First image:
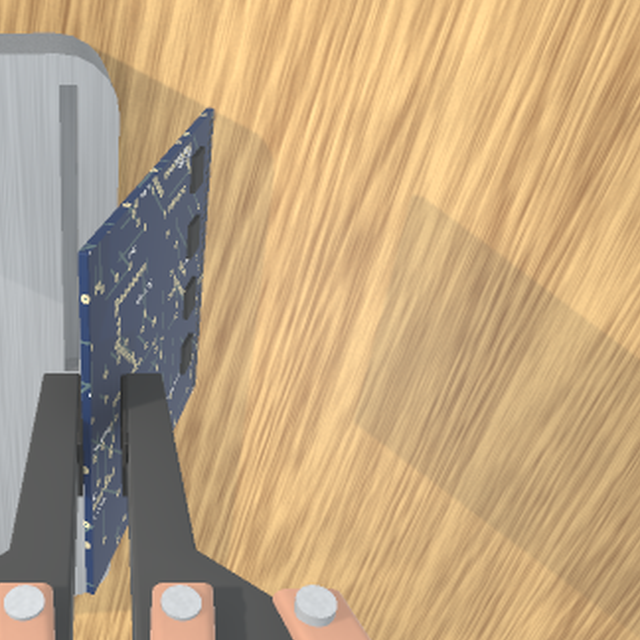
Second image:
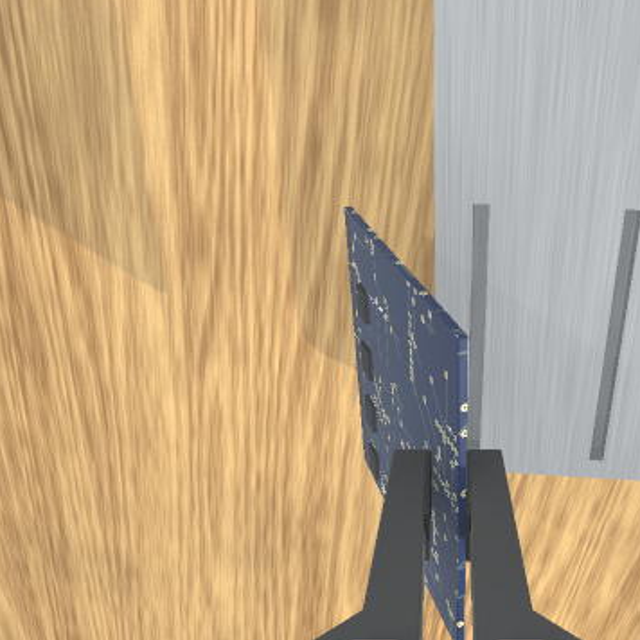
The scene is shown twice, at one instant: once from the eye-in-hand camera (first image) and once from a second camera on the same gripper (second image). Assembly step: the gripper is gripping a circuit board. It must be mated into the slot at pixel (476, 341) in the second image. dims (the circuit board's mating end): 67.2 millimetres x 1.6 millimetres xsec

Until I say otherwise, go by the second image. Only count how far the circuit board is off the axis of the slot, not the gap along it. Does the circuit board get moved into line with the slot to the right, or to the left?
right
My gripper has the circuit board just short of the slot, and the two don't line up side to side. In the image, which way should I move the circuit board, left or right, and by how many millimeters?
Right, 28 mm
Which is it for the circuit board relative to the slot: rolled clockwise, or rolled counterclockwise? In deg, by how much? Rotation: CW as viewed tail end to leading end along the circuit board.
1° counterclockwise
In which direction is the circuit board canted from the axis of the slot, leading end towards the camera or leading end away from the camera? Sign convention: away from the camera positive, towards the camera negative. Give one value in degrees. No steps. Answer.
8
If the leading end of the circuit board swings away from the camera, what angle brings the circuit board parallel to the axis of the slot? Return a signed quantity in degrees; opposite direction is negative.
-8
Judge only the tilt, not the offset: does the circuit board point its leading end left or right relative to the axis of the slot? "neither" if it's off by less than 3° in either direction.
left
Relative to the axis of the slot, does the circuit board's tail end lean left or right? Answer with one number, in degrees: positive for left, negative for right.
-25
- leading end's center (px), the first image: [200, 259]
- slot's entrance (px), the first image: [70, 241]
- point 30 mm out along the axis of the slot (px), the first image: [78, 306]
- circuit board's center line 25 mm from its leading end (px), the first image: [167, 314]
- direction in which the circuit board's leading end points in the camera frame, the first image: [0.36, -0.50, 0.79]
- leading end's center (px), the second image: [358, 344]
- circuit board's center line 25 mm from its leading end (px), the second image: [388, 394]
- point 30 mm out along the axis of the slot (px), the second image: [469, 408]
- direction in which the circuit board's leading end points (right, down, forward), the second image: [-0.36, -0.50, 0.79]
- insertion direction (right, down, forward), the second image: [0.09, -0.56, 0.83]
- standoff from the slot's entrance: 7 mm
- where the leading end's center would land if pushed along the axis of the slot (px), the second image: [363, 330]
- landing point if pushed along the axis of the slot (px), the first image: [194, 244]
